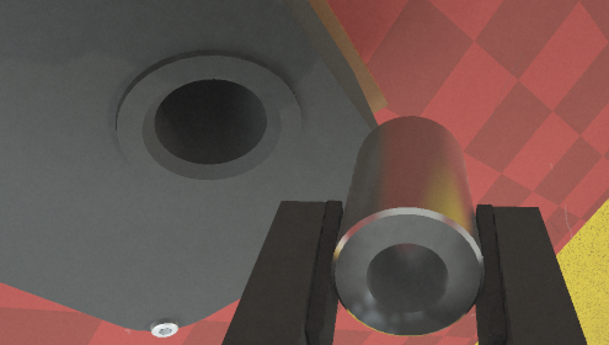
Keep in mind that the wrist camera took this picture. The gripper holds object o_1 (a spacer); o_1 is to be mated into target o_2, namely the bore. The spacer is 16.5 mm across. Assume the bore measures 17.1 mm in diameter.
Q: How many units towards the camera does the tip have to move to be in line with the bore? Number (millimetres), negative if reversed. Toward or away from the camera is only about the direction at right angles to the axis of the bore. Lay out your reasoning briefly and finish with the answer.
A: Tip at [410, 170], bore at [214, 133]
Gap along the axis ≈ 16.2 mm
Pushed straight in, it lands at [376, 99]
Its miss has a component of 21.0 px further from the camera
Scale that way ≈ 4.81 px/mm
Offset = 21.0 / 4.81 = 4.4 mm
So: 4.4

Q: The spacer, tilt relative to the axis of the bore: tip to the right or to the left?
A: right

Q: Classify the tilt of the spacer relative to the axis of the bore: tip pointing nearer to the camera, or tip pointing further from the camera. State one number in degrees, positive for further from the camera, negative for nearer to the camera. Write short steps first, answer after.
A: If it were straight, the spacer would be seen about 52° from end-on
It's seen about 22° from end-on
Its rear end leans 52 - 22 = 30° nearer to the camera, so its tip points further from the camera
So: 30

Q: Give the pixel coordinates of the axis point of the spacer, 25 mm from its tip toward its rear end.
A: [408, 255]

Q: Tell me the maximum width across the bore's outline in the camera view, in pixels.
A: 114 px

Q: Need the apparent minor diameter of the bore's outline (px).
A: 84 px

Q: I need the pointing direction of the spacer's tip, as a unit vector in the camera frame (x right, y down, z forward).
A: [0.03, -0.54, 0.84]
